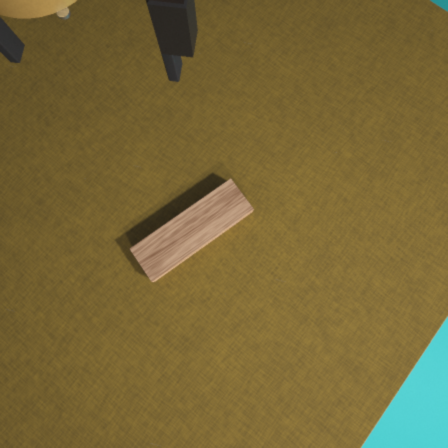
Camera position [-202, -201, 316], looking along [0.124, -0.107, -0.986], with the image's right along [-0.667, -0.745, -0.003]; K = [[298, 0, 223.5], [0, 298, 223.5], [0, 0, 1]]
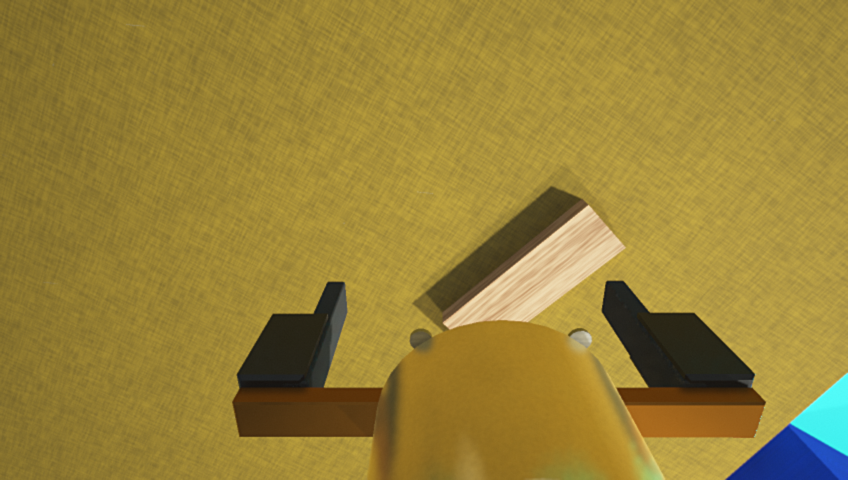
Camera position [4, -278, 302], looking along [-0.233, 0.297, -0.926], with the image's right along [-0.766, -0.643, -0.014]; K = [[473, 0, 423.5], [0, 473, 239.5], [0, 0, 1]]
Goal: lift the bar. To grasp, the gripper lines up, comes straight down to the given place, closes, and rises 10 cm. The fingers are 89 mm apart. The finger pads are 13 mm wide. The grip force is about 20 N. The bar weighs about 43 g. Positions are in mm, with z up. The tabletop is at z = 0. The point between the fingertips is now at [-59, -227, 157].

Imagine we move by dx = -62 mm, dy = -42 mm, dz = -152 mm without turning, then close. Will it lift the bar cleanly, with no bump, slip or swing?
No

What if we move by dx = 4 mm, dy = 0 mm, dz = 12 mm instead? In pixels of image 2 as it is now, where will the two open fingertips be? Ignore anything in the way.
[329, 308] and [606, 307]
